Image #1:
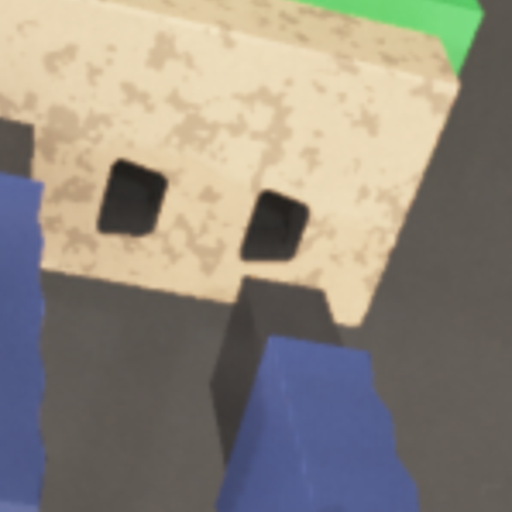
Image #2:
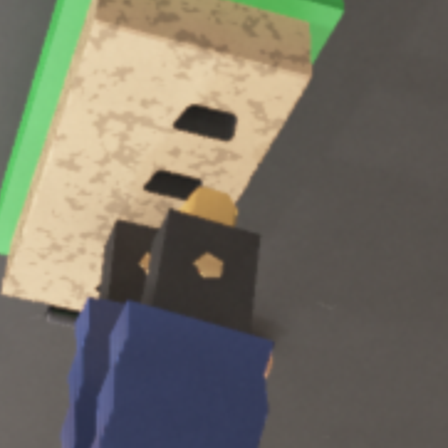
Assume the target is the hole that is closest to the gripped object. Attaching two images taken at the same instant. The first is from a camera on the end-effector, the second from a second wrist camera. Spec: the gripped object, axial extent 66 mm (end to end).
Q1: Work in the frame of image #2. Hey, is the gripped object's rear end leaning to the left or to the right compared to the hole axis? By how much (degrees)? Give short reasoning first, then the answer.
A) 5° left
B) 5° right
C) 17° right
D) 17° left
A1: Tip at (211,197)
30 mm back along its center line: (184,384)
If it were straight, that would be at (204,388)
The difference has a component of 19.8 px to the left
At about 8.13 px/mm, that's 19.8 / 8.13 = 2.4 mm
Its rear end leans asin(2.4 / 30) = 5° that way, so its tip points to the right
Answer: A

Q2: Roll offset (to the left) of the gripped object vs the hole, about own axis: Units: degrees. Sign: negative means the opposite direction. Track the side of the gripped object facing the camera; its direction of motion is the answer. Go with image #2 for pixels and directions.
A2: 1

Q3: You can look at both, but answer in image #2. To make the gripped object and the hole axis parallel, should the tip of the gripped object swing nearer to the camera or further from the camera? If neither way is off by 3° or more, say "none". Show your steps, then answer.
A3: Tip at (211,197)
30 mm back along its center line: (184,384)
If it were straight, that would be at (204,388)
The difference has a component of 2.6 px nearer to the camera
At about 3.86 px/mm, that's 2.6 / 3.86 = 0.7 mm
Its rear end leans asin(0.7 / 30) = 1° that way, so its tip points further from the camera
Answer: none

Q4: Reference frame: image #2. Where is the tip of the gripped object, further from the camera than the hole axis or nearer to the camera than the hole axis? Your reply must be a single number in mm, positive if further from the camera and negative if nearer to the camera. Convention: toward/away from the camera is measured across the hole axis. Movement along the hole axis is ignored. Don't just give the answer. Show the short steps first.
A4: Image #2: tip at (211,197), hole at (207,122)
Image #1: tip at (256,300), hole at (275,229)
Let g be the gap along the axis, d the offset away from image #2's camera, and s the offset to the right in image #2
s ≈ 1.0 mm
In image #2 it looks 10.5 mm out along the axis: 0.74 g + 0.67 d = 10.5
In image #1 it looks -3.4 mm across the axis (right is positive): -0.98 d - 0.18 s = -3.4
Solving: g = 11.2 mm, d = 3.3 mm
Answer: 3.3

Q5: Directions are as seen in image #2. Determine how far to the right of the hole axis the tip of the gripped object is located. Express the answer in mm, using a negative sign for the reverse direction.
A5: 1.0

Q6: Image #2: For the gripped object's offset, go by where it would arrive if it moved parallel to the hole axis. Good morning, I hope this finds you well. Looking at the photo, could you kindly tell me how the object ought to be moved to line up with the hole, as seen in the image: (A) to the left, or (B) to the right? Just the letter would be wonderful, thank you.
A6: A
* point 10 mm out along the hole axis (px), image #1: (287,282)
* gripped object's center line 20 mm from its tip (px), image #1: (284,411)
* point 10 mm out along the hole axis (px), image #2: (205,175)
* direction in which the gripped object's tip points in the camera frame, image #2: [0.15, -0.75, 0.64]
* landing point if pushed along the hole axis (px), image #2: (214,137)
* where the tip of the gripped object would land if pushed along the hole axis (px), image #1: (245,240)
